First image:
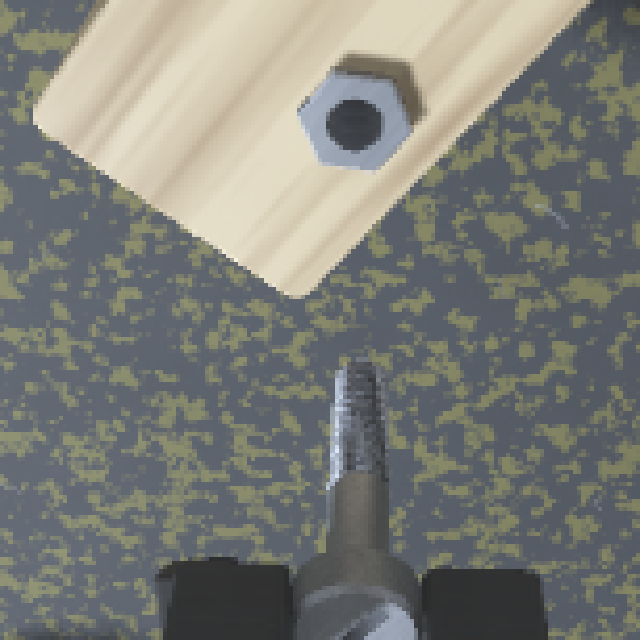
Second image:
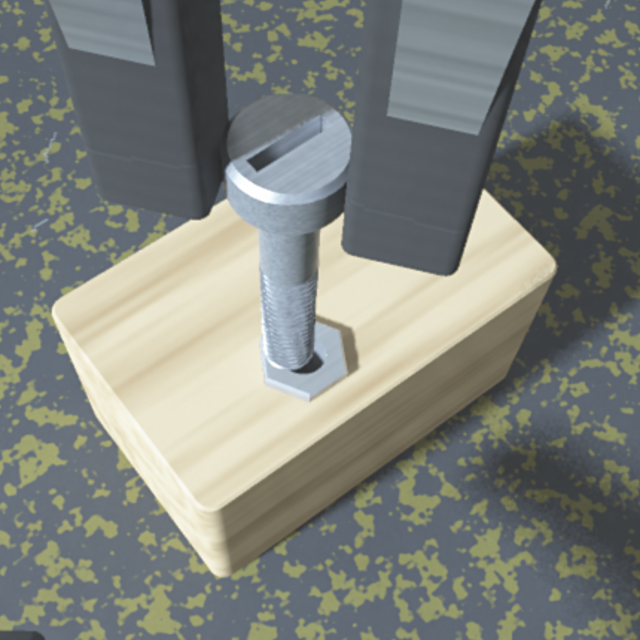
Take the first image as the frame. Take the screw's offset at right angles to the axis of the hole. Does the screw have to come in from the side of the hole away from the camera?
Yes
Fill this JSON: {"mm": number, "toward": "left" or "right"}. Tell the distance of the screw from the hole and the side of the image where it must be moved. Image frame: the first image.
{"mm": 1.7, "toward": "left"}
